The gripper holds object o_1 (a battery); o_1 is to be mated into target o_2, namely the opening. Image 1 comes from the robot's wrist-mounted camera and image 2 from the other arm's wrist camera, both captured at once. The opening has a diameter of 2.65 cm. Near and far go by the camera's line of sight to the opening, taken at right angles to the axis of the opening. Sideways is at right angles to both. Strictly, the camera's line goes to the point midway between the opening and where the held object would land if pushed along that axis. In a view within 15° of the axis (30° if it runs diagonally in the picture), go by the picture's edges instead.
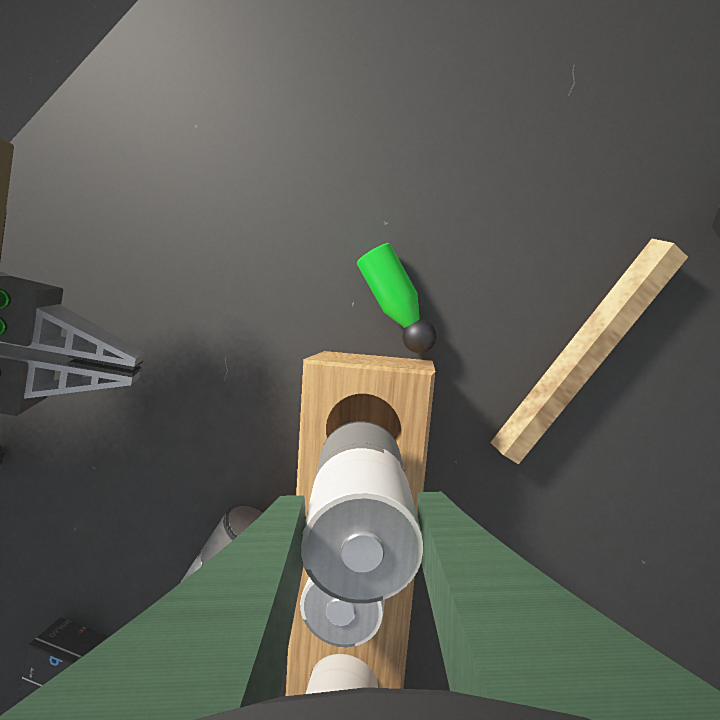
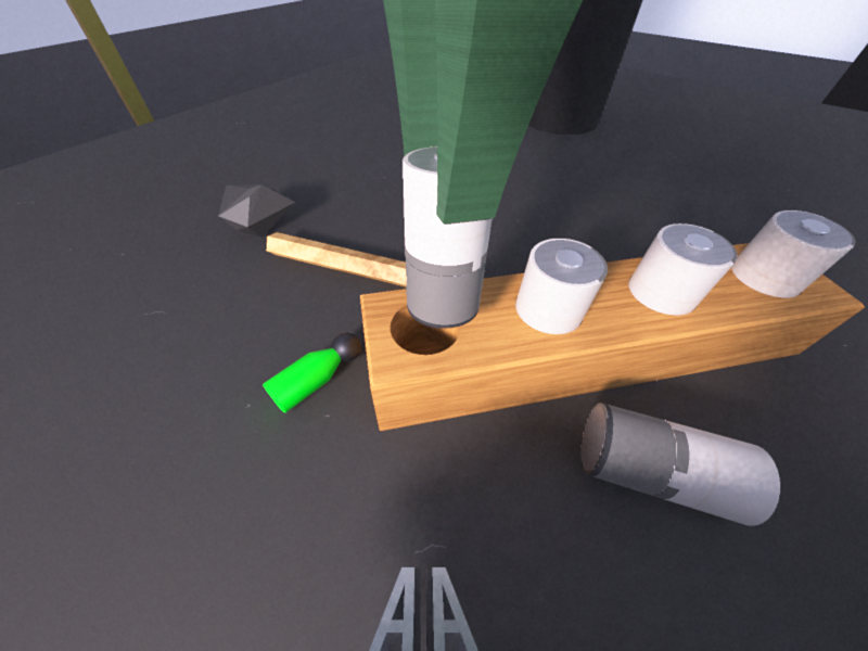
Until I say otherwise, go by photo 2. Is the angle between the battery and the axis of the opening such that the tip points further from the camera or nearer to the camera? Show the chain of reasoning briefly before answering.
If it were straight, the battery would be seen about 43° from end-on
It's seen about 52° from end-on
Its rear end leans 52 - 43 = 9° further from the camera, so its tip points nearer to the camera
Answer: nearer
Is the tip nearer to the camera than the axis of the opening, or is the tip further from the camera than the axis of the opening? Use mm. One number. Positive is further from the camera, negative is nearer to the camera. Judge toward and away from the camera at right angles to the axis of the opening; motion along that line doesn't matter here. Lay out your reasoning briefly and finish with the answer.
Photo 2: tip at (442, 305), opening at (425, 326)
Photo 1: tip at (360, 458), opening at (363, 431)
Let g be the gap along the axis, d the offset away from photo 2's camera, and s the offset to the right in photo 2
s ≈ 6.2 mm
In photo 2 it looks 7.7 mm out along the axis: 0.64 g + 0.77 d - 0.03 s = 7.7
In photo 1 it looks 3.1 mm across the axis (right is positive): 0.99 d + 0.11 s = 3.1
Solving: g = 9.4 mm, d = 2.4 mm
Answer: 2.4
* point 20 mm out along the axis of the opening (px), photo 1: (354, 449)
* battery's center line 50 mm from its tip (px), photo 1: (362, 550)
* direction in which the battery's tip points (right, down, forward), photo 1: [-0.03, -0.18, 0.98]
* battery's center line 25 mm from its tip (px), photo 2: (446, 242)
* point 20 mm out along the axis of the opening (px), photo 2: (425, 288)
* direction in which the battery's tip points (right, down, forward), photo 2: [-0.01, 0.75, 0.66]
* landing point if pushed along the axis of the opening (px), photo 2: (441, 322)
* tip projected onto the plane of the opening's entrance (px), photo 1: (364, 449)
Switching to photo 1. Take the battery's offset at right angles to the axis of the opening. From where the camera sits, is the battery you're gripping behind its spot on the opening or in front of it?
Behind
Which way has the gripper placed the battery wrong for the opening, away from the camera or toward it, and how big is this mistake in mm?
Away from the camera, 6.0 mm.
